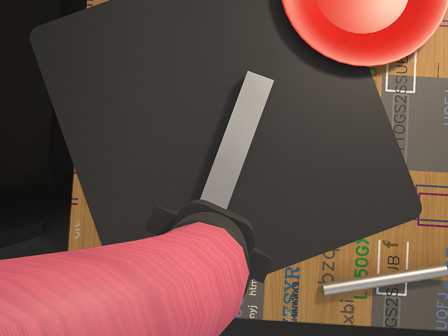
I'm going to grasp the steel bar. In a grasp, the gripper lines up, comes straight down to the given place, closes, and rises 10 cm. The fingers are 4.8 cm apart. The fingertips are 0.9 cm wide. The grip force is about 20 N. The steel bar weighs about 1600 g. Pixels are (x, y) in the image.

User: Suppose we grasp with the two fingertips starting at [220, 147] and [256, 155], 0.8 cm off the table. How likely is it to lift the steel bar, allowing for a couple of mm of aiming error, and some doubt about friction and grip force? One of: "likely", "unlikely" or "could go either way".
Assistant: could go either way
